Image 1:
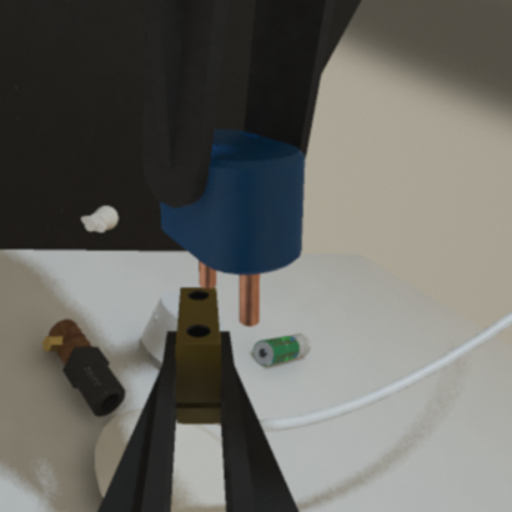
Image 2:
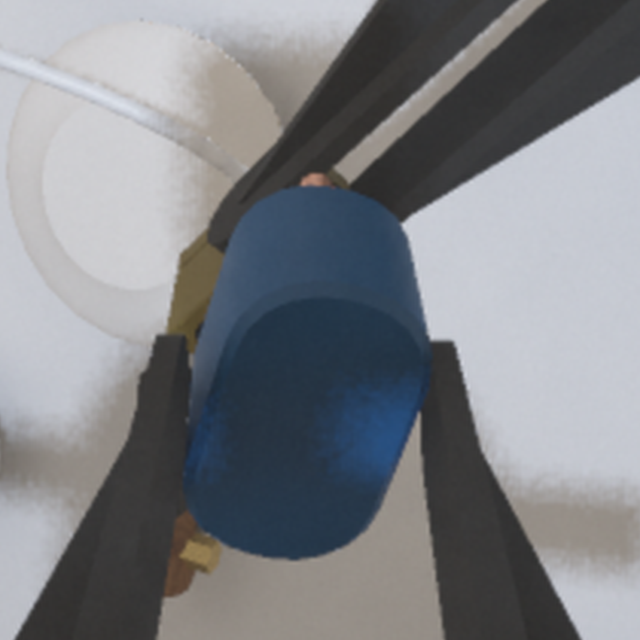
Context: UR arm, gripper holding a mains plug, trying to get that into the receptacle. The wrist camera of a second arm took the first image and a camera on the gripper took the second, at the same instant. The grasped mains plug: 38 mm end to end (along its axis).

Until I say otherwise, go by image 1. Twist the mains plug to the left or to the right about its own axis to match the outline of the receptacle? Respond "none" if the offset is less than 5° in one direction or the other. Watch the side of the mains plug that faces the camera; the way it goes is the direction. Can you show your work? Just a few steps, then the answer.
Across its tip, its midline runs from (219, 305) to (235, 300)
Matched to the receptacle, that would run from (218, 303) to (236, 302)
So it's rolled about 27° to the right
Answer: Left
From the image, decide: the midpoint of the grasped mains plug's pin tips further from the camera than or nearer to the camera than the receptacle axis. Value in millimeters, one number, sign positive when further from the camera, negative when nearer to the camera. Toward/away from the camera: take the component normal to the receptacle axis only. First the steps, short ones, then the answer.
Image 1: tip at (227, 302), receptacle at (198, 311)
Image 2: tip at (296, 245), receptacle at (257, 297)
Let g be the gap along the axis, d the offset away from image 1's camera, and s the offset to the right in image 1
s ≈ 7.1 mm
In image 1 it looks 2.0 mm out along the axis: 0.88 g + 0.48 d - 0.01 s = 2.0
In image 2 it looks 4.9 mm across the axis (right is positive): -0.65 d - 0.76 s = 4.9
Solving: g = 11.0 mm, d = -15.8 mm
Answer: -15.8
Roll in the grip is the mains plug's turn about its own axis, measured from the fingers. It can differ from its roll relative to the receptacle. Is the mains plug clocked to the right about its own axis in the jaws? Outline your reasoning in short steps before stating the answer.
Across its tip, its midline runs from (219, 305) to (235, 300)
Square in the fingers, that would run from (220, 306) to (233, 299)
So it's rolled about 16° to the left
Answer: No
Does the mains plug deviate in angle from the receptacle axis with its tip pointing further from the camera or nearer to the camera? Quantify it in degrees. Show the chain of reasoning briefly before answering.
If it were straight, the mains plug would be seen about 62° from end-on
It's seen about 61° from end-on
Its tail end leans 62 - 61 = 1° nearer to the camera, so its tip points further from the camera
Answer: Further, 1°
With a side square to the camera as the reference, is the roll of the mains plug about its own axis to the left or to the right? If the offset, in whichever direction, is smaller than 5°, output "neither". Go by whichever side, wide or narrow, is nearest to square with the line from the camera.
Right
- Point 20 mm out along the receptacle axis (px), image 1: (198, 241)
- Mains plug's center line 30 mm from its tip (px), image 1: (226, 177)
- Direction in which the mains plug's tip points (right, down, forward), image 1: [0.02, 0.96, 0.27]
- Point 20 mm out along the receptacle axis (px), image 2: (251, 385)
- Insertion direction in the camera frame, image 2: [0.03, -0.37, 0.93]
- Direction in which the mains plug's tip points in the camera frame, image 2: [-0.01, -0.36, 0.93]
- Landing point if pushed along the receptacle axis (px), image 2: (297, 203)
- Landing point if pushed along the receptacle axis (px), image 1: (226, 345)
